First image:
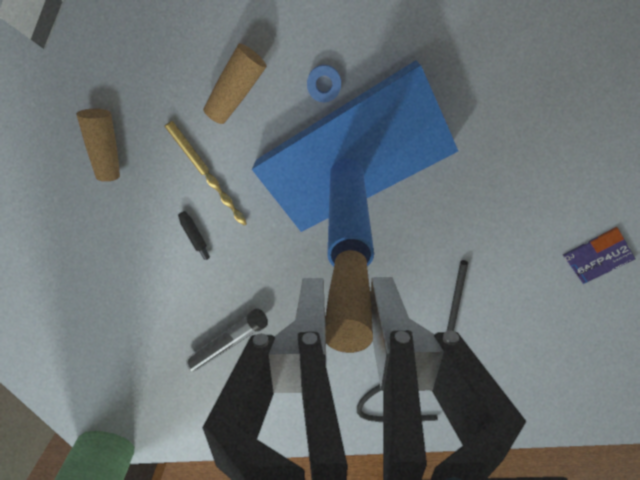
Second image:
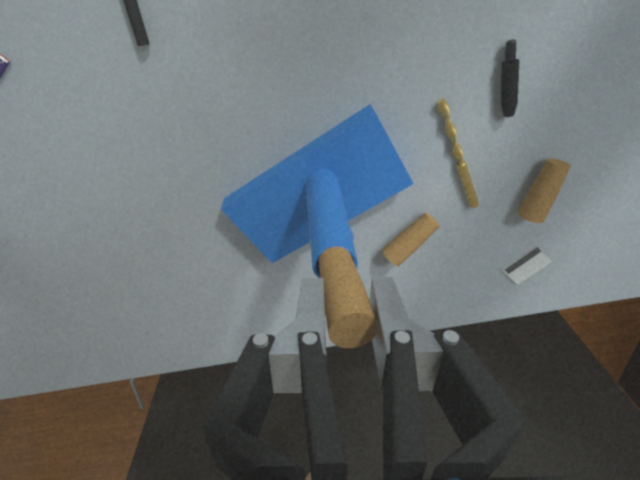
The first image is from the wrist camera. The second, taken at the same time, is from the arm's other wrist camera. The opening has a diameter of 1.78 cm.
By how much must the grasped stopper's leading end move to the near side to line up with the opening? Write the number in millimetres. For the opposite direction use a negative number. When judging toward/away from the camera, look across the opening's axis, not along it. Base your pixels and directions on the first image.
4.0
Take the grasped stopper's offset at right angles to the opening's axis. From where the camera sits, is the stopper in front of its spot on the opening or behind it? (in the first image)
behind
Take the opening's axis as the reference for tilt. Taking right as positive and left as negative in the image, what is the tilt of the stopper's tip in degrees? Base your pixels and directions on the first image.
3°
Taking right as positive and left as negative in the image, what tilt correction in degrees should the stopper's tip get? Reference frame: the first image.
-3°
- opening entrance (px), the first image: (350, 255)
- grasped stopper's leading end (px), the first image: (350, 263)
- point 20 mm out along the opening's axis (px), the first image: (352, 286)
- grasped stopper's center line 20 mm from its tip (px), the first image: (349, 294)
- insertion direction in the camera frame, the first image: [0.04, -0.58, 0.81]
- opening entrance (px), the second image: (335, 265)
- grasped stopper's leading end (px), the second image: (334, 259)
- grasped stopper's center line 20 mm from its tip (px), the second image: (342, 289)
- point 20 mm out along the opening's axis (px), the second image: (340, 296)
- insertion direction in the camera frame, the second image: [-0.07, -0.57, 0.82]
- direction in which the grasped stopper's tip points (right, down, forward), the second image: [-0.13, -0.57, 0.82]
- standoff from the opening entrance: 0.6 mm
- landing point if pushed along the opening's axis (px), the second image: (334, 258)
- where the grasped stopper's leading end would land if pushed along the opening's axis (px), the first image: (350, 262)
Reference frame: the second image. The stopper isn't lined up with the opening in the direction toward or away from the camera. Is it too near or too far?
Too near
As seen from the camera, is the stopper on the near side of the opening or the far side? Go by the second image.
near
